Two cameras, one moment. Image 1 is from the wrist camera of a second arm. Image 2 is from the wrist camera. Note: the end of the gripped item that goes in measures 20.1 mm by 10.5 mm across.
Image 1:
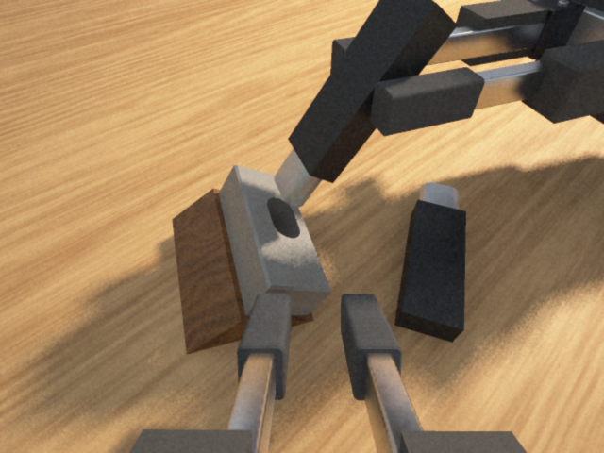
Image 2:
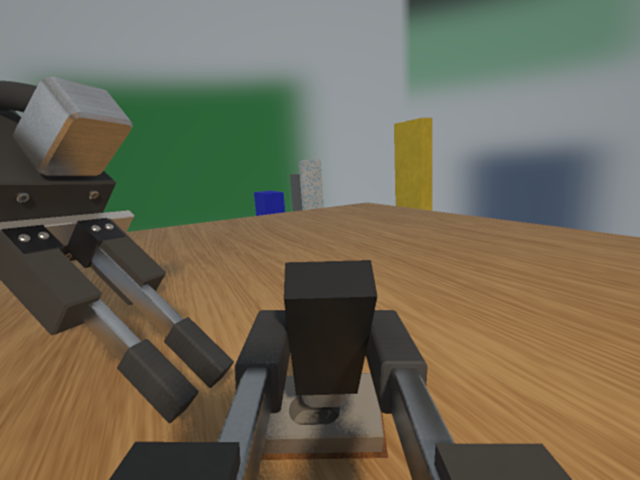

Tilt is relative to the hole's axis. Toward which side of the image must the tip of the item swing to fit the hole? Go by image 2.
Right

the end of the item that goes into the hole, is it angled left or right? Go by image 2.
left

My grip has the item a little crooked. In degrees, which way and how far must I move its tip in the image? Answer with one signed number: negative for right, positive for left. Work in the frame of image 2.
-3.7°

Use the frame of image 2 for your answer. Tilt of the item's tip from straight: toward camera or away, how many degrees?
Away, 5.0°

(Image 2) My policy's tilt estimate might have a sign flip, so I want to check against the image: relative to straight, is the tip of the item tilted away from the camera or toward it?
The tip is tilted away from the camera.

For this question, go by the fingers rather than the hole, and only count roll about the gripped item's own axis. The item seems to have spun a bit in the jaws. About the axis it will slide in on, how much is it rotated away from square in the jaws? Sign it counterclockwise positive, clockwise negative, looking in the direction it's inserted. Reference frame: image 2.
2.0°

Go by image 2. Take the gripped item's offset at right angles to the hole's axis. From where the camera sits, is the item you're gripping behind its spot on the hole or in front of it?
Behind

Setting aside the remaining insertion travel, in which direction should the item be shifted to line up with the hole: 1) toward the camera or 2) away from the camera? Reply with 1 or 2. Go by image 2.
1

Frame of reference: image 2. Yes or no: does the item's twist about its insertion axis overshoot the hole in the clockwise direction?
No

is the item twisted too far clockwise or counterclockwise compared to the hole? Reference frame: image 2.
counterclockwise

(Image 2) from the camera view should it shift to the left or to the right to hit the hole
to the left

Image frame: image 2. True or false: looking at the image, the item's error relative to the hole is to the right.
True

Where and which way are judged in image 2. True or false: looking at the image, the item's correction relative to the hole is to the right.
False
